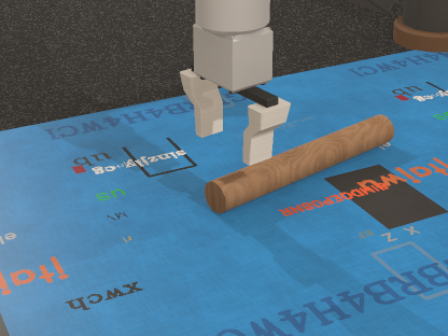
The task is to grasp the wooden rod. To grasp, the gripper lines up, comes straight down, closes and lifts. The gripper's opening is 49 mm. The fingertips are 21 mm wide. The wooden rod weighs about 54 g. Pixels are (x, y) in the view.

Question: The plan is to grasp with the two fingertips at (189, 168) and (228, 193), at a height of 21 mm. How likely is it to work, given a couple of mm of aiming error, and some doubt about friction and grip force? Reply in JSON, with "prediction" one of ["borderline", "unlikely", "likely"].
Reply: {"prediction": "borderline"}
